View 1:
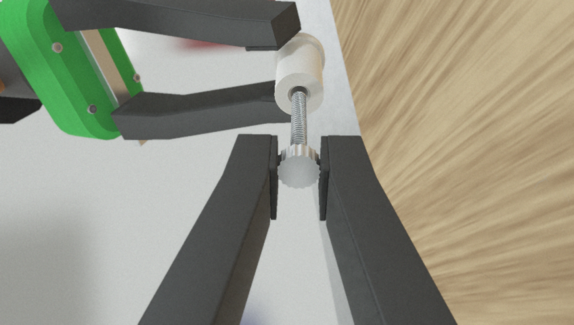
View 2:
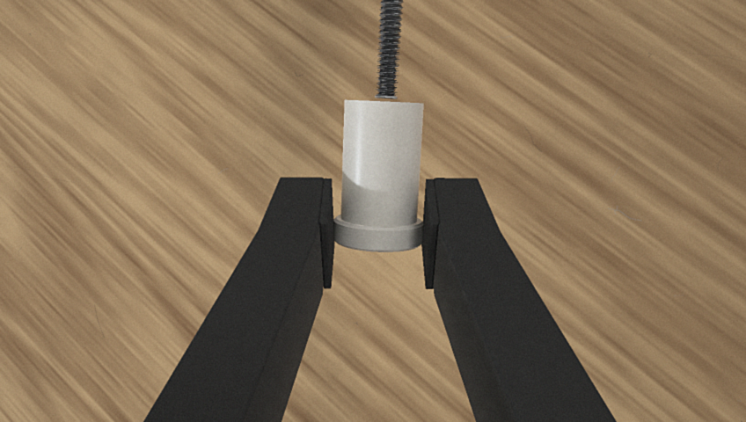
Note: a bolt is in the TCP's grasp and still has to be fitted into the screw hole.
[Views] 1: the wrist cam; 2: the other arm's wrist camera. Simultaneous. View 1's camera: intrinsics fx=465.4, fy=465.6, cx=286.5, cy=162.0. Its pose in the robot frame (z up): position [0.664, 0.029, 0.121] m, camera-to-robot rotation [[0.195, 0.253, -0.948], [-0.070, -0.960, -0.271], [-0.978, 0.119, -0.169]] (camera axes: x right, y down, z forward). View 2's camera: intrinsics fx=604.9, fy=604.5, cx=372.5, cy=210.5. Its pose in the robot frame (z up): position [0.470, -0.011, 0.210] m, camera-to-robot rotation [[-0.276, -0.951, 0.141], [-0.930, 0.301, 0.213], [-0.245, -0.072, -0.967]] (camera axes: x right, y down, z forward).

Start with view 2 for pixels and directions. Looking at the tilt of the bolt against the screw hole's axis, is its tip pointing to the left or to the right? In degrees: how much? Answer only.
0.7° left
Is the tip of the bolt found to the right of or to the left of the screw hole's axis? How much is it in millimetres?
0 mm
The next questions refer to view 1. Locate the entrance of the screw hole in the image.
(299, 95)
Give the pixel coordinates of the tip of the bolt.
(299, 97)
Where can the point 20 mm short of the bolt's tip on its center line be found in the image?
(298, 131)
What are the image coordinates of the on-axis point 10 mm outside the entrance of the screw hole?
(299, 110)
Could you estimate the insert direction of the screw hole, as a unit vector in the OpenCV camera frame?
[0.02, -0.61, 0.79]
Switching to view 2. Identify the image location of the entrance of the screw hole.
(384, 101)
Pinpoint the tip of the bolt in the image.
(386, 98)
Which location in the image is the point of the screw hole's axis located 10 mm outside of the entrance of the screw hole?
(386, 53)
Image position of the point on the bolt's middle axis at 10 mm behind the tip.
(388, 49)
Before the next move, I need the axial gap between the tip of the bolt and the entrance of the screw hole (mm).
1
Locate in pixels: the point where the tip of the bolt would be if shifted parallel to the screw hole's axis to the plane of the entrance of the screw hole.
(386, 101)
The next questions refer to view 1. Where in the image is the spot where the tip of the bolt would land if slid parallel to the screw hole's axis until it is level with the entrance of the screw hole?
(299, 96)
